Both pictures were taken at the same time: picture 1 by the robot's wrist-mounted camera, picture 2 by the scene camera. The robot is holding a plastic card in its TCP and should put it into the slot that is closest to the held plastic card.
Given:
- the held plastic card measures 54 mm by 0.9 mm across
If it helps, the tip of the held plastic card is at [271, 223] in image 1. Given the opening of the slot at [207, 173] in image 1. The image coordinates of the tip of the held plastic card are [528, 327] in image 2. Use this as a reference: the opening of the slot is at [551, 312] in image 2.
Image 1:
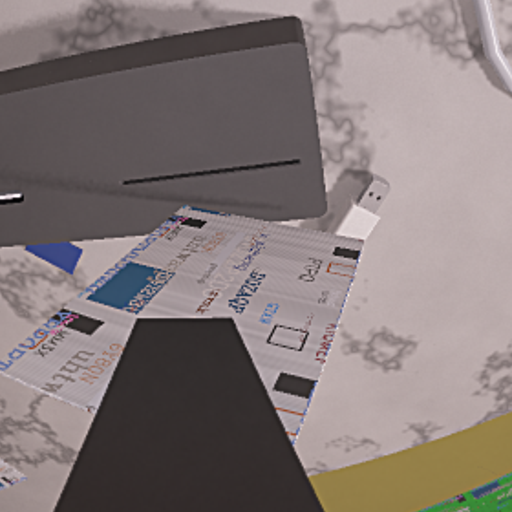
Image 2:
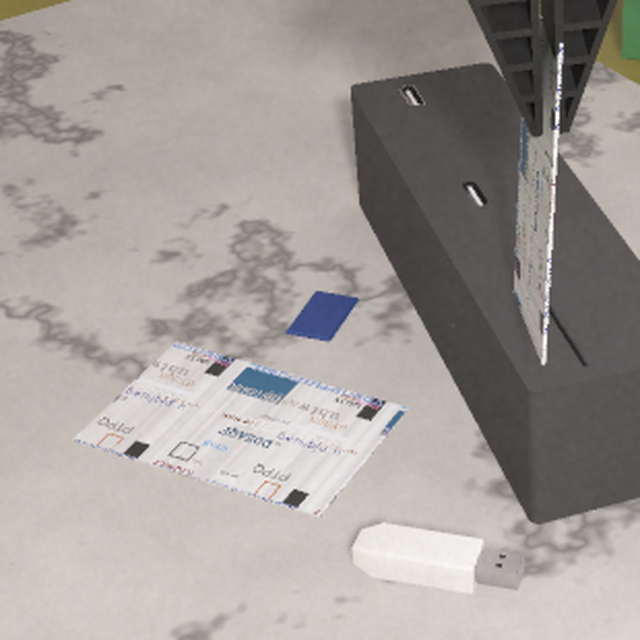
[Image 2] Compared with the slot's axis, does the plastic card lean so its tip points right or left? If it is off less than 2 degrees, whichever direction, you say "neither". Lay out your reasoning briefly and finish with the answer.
Tip at [528, 327]
50 mm back along its center line: [537, 153]
If it were straight, that would be at [526, 173]
The difference has a component of 10.6 px right
At about 3.78 px/mm, that's 10.6 / 3.78 = 2.8 mm
Its tail end leans asin(2.8 / 50) = 3° that way, so its tip points left
Answer: left

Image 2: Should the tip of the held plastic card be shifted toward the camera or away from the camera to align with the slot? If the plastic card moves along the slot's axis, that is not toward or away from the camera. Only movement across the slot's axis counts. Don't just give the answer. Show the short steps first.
Image 2: tip at [528, 327], slot at [551, 312]
Image 1: tip at [271, 223], slot at [207, 173]
Let g be the gap along the axis, d the offset away from image 2's camera, and s the offset to the right in image 2
s ≈ -6.6 mm
In image 2 it looks -4.2 mm out along the axis: 0.81 g + 0.59 d = -4.2
In image 1 it looks 21.7 mm across the axis (right is positive): -0.99 d - 0.12 s = 21.7
Solving: g = 10.2 mm, d = -21.1 mm
Answer: away

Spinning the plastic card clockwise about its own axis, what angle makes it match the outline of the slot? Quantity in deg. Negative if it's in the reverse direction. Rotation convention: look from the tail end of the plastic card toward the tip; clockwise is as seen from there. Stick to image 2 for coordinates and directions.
-12

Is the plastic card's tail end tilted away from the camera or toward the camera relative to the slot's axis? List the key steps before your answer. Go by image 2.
Tip at [528, 327]
50 mm back along its center line: [537, 153]
If it were straight, that would be at [526, 173]
The difference has a component of 25.1 px away from the camera
At about 1.94 px/mm, that's 25.1 / 1.94 = 12.9 mm
Its tail end leans asin(12.9 / 50) = 15° that way, so its tip points toward the camera
Answer: away
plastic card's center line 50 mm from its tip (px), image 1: [204, 313]
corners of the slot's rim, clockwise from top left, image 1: [124, 181], [294, 160], [295, 164], [125, 185]
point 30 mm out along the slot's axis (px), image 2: [551, 226]
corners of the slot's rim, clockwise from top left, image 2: [519, 265], [523, 264], [586, 362], [582, 363]
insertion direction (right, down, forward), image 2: [-0.04, 0.82, 0.57]
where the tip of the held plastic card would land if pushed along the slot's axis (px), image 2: [528, 356]
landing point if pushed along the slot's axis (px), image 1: [272, 206]
